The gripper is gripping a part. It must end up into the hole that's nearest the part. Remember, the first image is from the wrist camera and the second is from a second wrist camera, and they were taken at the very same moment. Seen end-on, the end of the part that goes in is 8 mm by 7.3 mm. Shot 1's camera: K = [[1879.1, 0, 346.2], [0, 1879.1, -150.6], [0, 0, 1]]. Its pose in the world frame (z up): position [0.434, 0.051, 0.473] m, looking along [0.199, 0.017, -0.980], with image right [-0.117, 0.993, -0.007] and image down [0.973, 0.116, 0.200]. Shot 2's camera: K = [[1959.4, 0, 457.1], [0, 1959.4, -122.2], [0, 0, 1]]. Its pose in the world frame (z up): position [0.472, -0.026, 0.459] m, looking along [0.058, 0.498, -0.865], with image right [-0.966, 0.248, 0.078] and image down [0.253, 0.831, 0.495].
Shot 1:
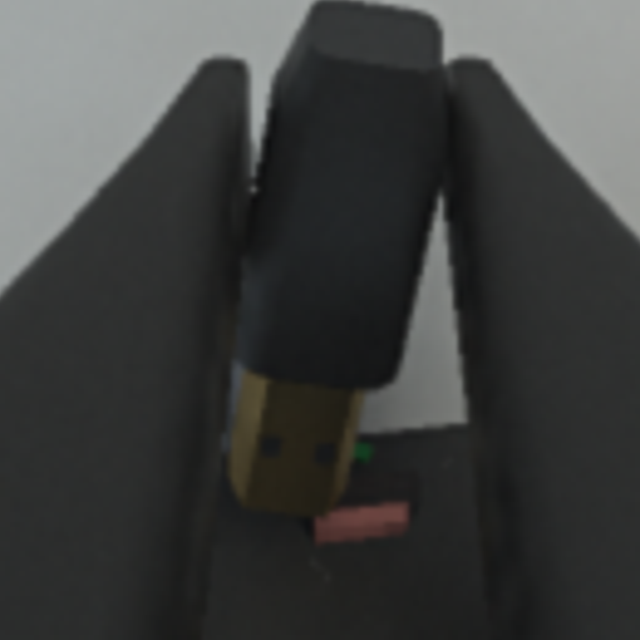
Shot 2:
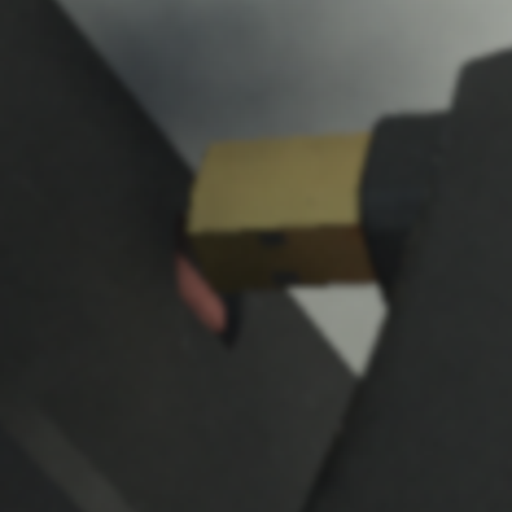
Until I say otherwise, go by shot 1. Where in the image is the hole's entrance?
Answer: (358, 506)
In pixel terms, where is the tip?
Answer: (286, 476)
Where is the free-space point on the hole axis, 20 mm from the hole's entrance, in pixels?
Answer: (320, 234)
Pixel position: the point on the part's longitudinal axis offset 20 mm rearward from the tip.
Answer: (334, 237)
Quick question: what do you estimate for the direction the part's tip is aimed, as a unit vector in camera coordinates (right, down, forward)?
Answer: [-0.17, 0.90, 0.41]
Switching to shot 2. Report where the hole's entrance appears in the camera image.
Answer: (208, 284)
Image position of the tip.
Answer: (209, 223)
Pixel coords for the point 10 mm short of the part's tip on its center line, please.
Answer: (353, 215)
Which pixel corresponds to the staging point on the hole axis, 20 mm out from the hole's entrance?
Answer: (465, 160)
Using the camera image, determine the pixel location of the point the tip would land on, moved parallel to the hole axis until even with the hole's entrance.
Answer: (171, 242)
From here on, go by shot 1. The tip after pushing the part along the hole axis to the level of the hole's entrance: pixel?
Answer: (292, 515)
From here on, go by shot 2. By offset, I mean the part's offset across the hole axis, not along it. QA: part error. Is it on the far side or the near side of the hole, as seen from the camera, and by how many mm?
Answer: Near side, 2.9 mm
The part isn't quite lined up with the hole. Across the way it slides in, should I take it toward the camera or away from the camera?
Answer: away
